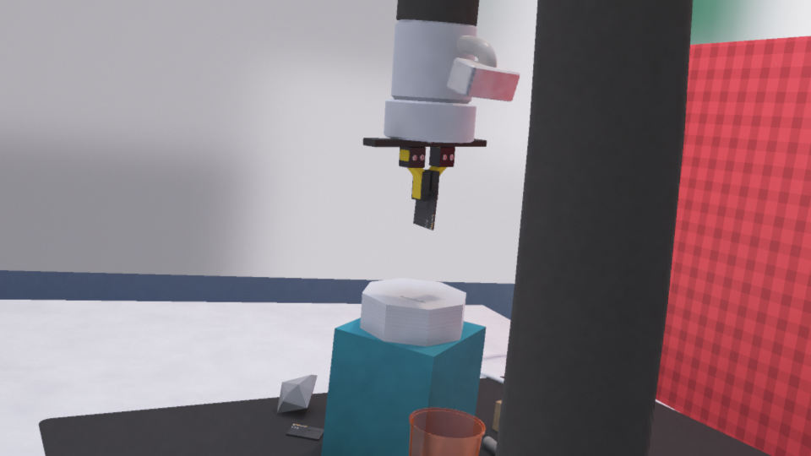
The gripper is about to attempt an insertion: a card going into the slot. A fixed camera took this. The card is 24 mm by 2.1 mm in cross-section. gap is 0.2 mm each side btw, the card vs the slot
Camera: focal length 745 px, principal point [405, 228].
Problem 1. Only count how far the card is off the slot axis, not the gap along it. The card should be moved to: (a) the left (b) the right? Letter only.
a
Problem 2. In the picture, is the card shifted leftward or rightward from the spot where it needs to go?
It's shifted rightward.
